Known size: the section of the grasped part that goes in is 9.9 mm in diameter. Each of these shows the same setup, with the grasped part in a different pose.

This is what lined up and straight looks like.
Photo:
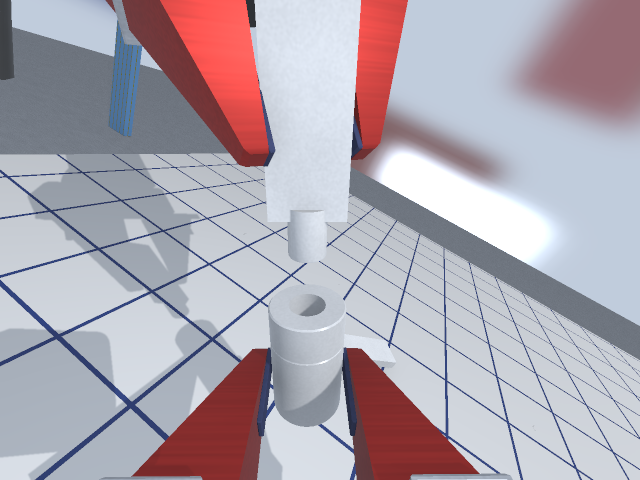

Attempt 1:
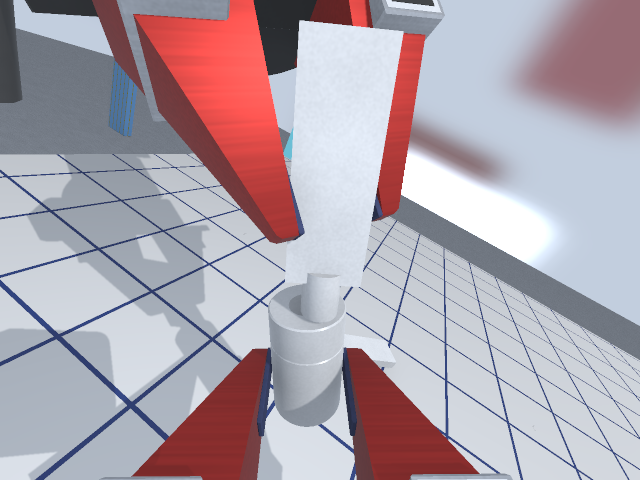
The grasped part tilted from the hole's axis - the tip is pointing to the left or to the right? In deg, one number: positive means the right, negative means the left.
-4.3

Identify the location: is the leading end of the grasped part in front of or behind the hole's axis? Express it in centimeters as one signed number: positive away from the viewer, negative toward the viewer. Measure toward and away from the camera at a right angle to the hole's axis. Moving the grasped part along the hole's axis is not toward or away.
-0.39
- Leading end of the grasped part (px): (318, 311)

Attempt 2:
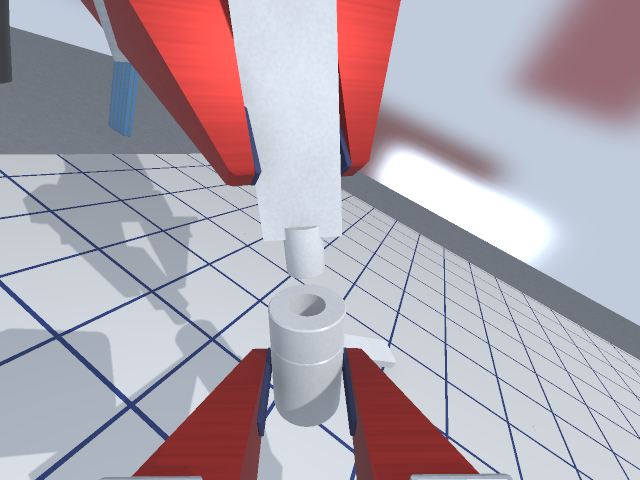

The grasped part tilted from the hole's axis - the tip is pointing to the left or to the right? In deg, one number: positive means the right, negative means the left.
4.3

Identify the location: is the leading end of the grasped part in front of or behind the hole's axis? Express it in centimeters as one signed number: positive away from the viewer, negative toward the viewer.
-0.14
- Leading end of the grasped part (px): (306, 269)

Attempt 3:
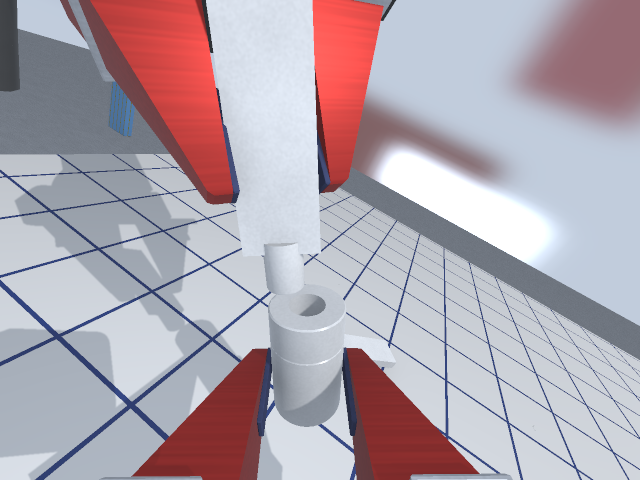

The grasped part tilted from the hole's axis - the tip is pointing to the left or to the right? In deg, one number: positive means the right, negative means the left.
2.8

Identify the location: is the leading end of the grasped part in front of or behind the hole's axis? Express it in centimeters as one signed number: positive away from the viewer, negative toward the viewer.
-0.25
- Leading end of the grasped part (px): (286, 285)

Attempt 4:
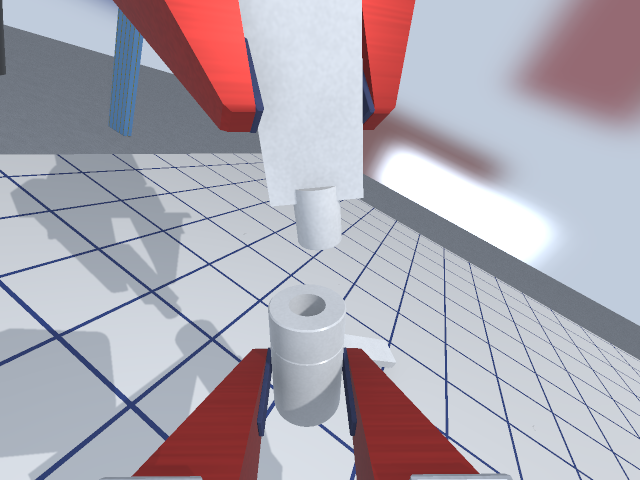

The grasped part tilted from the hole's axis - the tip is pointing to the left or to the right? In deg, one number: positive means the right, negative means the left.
5.6

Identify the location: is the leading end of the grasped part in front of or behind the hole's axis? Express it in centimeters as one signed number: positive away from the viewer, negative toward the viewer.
-0.71
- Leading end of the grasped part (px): (320, 240)

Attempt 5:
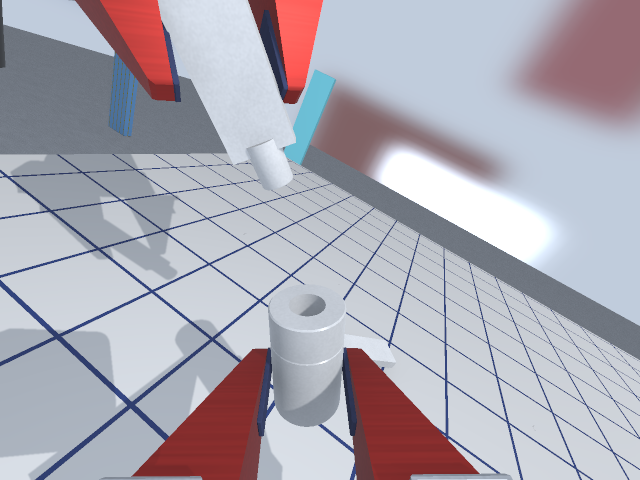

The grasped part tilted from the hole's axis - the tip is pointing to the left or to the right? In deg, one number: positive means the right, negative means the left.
19.5

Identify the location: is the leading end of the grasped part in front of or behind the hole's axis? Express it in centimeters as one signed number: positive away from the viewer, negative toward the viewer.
2.12
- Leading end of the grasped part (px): (278, 182)

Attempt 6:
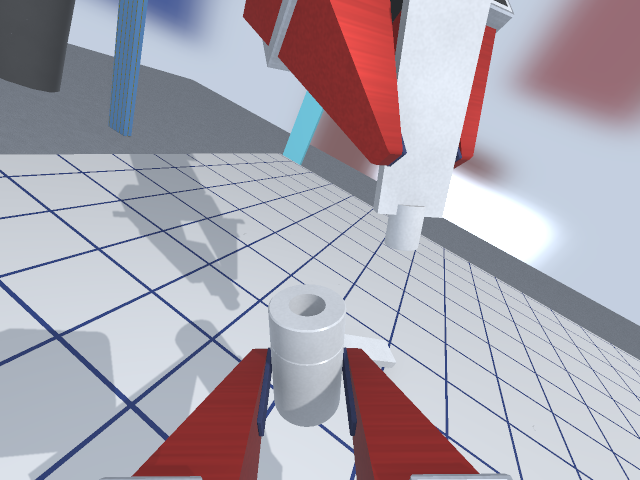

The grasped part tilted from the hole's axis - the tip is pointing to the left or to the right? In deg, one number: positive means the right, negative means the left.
-2.6

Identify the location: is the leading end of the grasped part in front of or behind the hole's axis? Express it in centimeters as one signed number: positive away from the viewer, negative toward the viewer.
1.78
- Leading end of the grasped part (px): (400, 245)

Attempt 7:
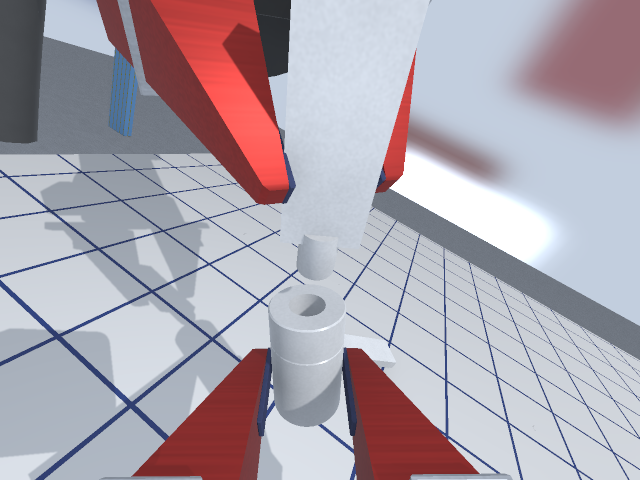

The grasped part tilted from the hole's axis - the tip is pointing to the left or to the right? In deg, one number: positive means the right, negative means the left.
-5.7

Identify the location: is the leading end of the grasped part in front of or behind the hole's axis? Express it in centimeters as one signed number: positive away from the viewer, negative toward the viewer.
0.01
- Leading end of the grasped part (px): (314, 267)
